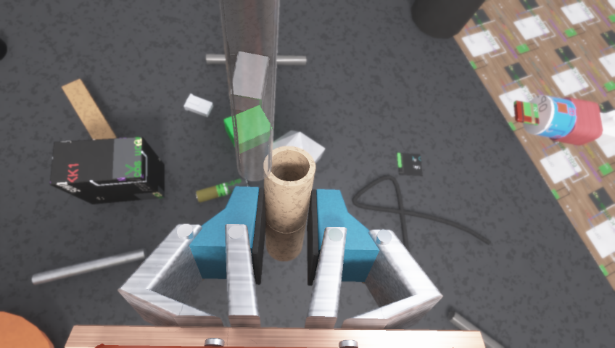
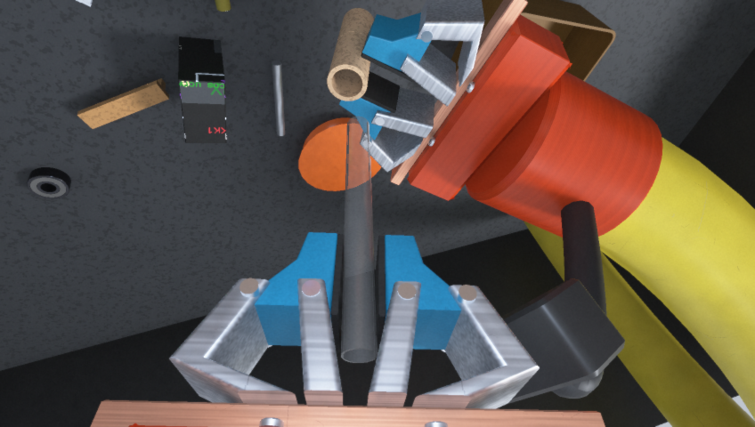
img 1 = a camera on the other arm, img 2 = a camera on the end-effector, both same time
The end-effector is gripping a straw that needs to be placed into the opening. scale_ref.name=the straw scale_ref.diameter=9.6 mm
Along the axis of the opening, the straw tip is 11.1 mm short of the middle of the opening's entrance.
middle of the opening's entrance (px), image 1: [289, 165]
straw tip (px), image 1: [254, 166]
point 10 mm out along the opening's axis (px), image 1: [291, 144]
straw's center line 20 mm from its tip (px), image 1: [253, 118]
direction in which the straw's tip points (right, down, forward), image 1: [-0.11, 0.55, 0.83]
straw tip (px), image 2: [358, 125]
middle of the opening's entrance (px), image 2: [347, 83]
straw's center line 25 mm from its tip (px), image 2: [358, 164]
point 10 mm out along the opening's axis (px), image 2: [344, 96]
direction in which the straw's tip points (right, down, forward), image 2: [-0.03, -0.74, 0.68]
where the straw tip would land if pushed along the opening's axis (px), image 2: [360, 110]
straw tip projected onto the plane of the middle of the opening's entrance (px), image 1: [256, 189]

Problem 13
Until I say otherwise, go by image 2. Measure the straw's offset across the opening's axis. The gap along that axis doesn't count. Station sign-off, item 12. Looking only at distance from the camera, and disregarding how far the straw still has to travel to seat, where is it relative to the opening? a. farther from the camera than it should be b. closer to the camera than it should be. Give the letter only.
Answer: a

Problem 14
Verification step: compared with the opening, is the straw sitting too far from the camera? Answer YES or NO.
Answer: YES

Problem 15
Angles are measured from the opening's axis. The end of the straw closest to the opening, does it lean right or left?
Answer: It leans left.

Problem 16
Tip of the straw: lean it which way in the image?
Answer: Right
